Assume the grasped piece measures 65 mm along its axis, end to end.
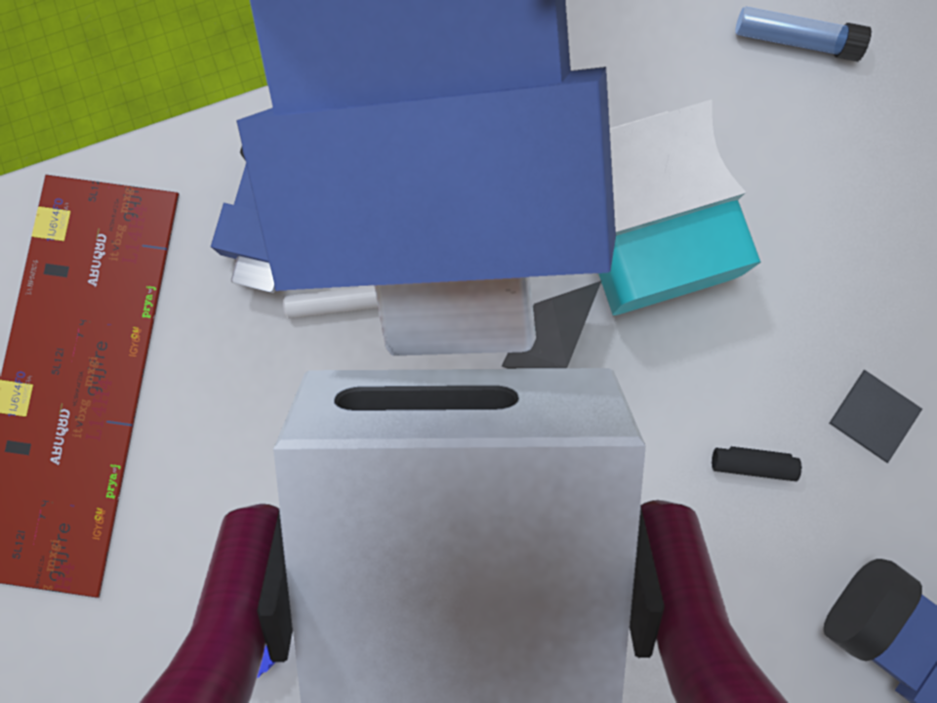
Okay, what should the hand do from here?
Swing the grasped piece's rear end 7° to the right, pivoting on its tip. Turn it 13° anticlockwise, as seen from its rear end. Move the grasped piece 0.4 cm to the left and 0.4 cm nearer to the camera. Then push it straight in.
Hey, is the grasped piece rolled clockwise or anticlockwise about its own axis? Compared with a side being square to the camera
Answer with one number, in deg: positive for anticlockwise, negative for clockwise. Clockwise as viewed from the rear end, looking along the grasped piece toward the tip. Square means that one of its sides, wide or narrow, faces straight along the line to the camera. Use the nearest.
-15
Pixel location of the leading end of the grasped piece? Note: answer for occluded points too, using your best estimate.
(460, 348)
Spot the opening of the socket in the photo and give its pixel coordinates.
(426, 397)
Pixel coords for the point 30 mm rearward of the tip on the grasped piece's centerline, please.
(425, 100)
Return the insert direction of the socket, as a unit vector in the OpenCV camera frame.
[0.00, 0.92, 0.39]
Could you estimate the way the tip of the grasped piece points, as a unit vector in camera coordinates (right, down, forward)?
[0.13, 0.91, 0.39]
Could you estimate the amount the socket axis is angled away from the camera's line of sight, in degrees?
64°
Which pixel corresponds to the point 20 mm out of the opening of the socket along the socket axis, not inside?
(422, 239)
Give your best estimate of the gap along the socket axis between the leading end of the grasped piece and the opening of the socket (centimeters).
0.5 cm
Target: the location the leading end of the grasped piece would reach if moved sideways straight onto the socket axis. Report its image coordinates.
(425, 360)
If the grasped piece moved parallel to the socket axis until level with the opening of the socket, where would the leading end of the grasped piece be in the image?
(460, 384)
